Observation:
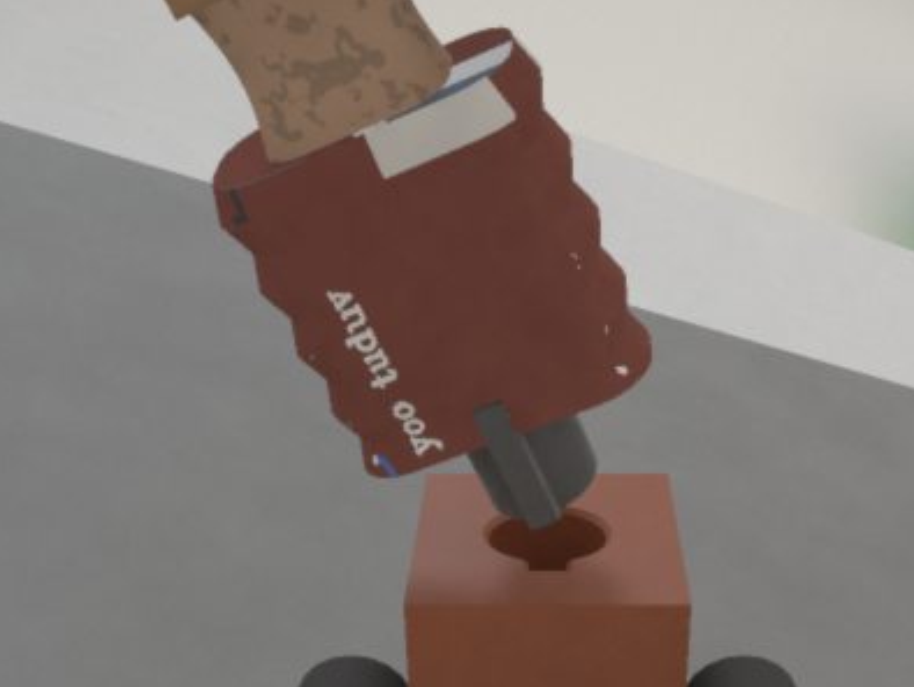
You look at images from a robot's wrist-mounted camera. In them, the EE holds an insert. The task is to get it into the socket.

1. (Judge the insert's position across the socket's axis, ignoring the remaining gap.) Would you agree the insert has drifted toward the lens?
Yes
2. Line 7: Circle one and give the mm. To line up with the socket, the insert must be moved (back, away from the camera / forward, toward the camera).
Back, away from the camera, 2 mm
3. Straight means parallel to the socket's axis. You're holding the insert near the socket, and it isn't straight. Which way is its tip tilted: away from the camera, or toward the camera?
away
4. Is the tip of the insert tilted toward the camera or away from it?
away
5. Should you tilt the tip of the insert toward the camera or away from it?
toward
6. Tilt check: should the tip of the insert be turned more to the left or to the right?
left
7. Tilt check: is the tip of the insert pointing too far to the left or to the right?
right
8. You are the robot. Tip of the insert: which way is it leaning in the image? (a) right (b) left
a
